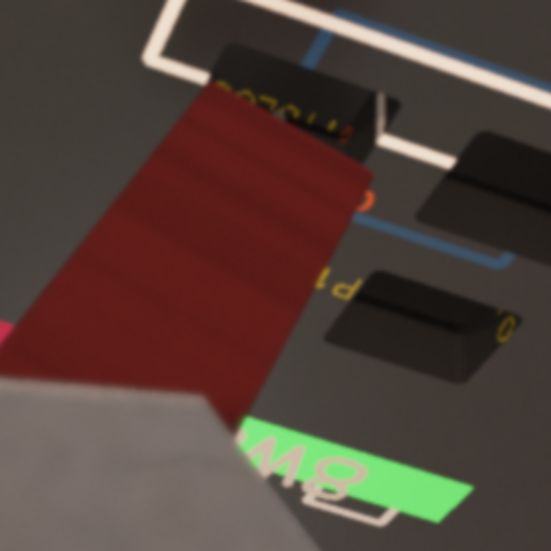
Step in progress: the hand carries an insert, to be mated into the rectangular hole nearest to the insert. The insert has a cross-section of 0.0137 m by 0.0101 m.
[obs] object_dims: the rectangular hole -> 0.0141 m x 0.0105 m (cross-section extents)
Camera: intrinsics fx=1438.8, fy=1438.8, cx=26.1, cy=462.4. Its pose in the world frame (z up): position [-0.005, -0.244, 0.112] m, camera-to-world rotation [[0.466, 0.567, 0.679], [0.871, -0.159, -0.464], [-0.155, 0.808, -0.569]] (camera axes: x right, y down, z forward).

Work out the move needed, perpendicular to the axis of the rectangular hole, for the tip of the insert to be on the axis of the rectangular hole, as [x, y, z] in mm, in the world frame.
[0.7, 1.3, 0.0]
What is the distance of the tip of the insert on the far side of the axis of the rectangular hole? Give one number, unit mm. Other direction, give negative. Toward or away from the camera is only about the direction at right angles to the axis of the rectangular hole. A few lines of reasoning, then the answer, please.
Tip at [262, 180], rectangular hole at [287, 121]
Gap along the axis ≈ 6.6 mm
Pushed straight in, it lands at [267, 119]
Its miss has a component of 1.4 px to the near side
Scale that way ≈ 10.25 px/mm
Offset = 1.4 / 10.25 = 0.1 mm
Answer: -0.1
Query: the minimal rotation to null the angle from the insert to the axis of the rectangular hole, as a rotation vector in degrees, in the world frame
[-7, 19, 0]
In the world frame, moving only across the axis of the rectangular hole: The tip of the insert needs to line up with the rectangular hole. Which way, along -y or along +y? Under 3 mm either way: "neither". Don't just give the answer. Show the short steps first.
Move right ≈ 1.5 mm, along [0.40, 0.92, 0.00]
Move to the far side ≈ 0.1 mm, along [0.92, -0.40, 0.00]
y: 1.5 × 0.92 + 0.1 × -0.4 = 1.3 mm
Answer: neither
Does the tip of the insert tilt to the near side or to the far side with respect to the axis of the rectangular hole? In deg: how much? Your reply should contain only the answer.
15 degrees to the far side
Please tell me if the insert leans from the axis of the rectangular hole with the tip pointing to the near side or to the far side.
far side
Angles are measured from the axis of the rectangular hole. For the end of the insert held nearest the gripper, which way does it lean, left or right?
left
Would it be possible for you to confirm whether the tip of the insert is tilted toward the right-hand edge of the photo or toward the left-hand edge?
It is tilted toward the right-hand edge.
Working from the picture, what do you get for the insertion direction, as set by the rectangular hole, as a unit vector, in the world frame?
[0.00, 0.00, -1.00]
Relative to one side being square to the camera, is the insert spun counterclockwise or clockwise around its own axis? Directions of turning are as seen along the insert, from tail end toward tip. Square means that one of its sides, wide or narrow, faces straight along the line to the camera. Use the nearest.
counterclockwise
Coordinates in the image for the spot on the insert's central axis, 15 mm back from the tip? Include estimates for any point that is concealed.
[195, 282]
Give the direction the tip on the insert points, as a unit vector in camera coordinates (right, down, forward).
[0.41, -0.59, 0.70]
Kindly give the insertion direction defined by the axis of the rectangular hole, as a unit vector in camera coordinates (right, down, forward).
[0.16, -0.81, 0.57]
